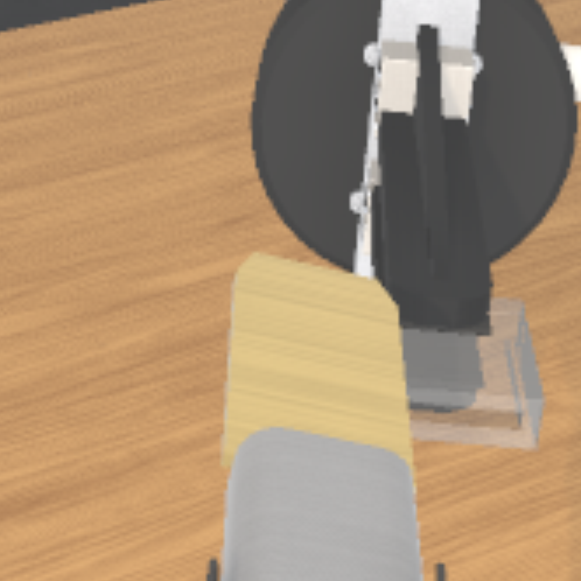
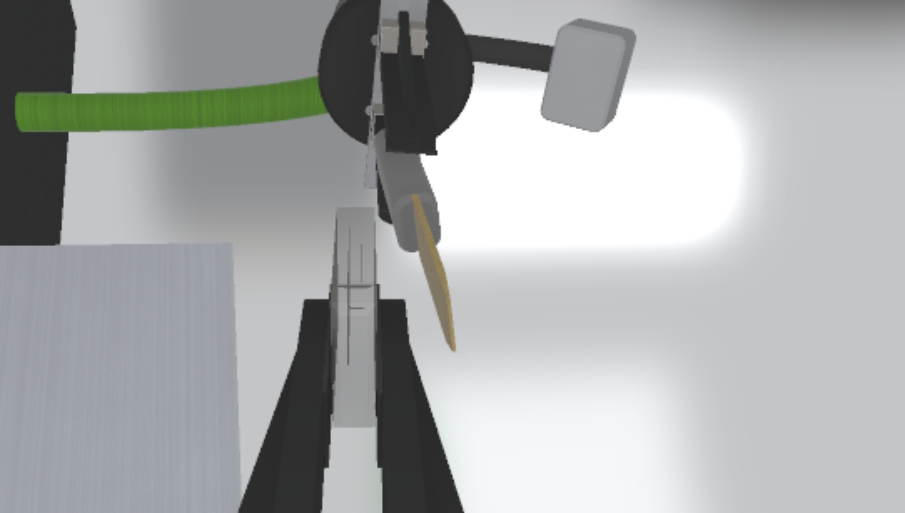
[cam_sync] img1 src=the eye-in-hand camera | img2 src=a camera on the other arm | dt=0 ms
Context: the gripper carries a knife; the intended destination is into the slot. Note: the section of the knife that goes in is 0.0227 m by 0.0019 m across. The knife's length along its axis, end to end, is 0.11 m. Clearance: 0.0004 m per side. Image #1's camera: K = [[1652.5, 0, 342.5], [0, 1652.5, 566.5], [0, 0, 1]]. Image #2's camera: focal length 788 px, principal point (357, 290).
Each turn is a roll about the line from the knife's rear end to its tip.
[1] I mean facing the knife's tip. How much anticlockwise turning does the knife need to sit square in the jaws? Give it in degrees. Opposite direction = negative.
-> -14
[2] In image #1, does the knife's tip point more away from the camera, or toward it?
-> away
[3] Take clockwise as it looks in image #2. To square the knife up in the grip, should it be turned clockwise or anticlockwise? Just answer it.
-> clockwise
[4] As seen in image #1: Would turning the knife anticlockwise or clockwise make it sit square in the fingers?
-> anticlockwise
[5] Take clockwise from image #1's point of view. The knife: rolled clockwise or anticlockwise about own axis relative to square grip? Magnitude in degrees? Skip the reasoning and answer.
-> clockwise, 14 deg
